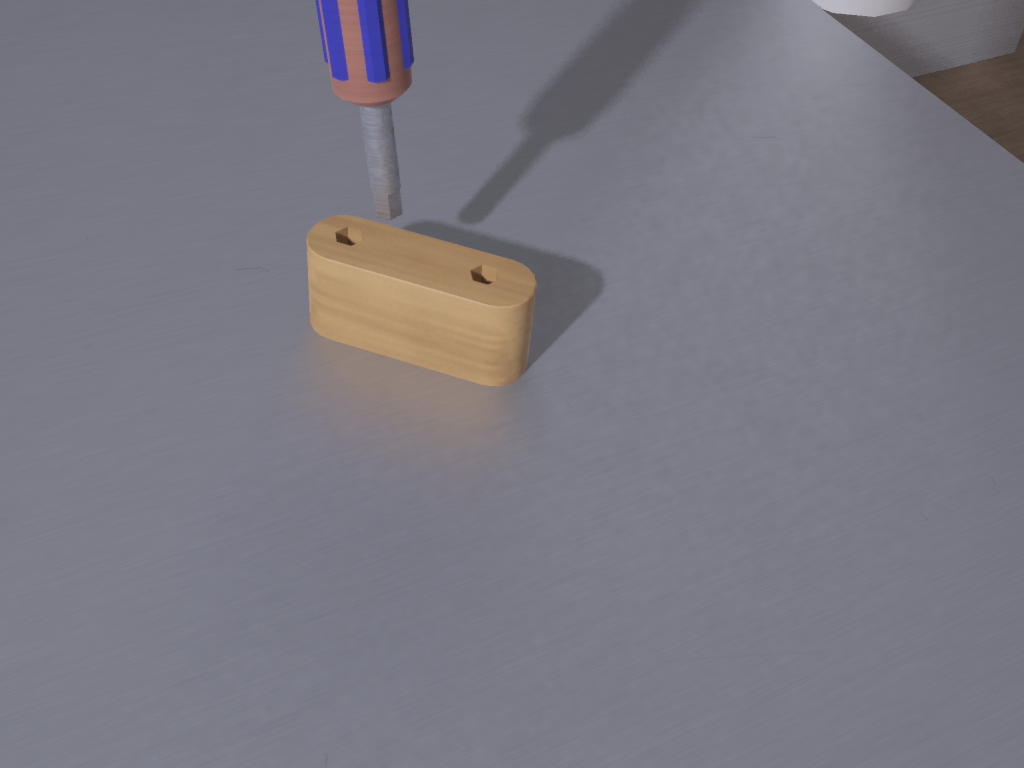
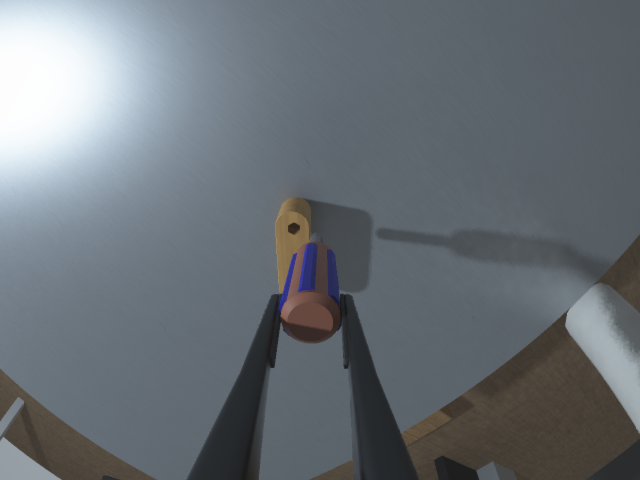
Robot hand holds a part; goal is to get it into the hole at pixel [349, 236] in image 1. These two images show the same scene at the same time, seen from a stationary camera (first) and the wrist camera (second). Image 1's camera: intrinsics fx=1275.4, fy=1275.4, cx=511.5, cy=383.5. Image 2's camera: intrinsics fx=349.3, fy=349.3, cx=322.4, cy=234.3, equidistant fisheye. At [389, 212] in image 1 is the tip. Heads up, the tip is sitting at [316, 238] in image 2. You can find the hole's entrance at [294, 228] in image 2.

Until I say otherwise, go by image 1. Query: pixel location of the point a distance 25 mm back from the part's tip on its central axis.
[380, 145]

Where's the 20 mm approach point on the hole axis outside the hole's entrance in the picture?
[348, 184]

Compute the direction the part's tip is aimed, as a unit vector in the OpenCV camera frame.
[0.04, 0.74, 0.67]

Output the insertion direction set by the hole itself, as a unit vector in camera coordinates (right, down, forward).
[-0.08, 0.71, 0.70]

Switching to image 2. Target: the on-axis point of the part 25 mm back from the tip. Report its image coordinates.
[315, 249]

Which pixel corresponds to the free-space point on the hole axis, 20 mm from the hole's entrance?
[291, 240]

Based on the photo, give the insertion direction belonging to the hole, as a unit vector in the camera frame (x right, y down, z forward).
[0.00, -0.39, 0.92]

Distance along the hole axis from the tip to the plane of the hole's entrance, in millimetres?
0.7 mm

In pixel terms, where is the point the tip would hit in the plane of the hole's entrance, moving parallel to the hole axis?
[316, 237]

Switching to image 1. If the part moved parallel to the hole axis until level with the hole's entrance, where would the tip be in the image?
[389, 214]

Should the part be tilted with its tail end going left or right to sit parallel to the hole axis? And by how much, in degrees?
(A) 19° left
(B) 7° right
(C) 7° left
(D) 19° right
B

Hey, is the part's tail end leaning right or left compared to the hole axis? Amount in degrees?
Left, 7°

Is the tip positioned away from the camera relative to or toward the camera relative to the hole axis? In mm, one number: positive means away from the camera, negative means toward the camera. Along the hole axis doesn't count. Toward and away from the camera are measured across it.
11.5

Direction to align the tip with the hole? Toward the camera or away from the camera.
Toward

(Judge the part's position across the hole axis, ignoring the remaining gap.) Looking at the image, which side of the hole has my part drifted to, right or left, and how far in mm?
Right, 12.6 mm

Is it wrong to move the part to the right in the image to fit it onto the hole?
Yes

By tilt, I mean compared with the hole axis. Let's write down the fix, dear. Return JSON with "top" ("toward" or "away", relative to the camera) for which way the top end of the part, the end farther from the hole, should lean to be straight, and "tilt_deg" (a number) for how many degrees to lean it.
{"top": "toward", "tilt_deg": 3}
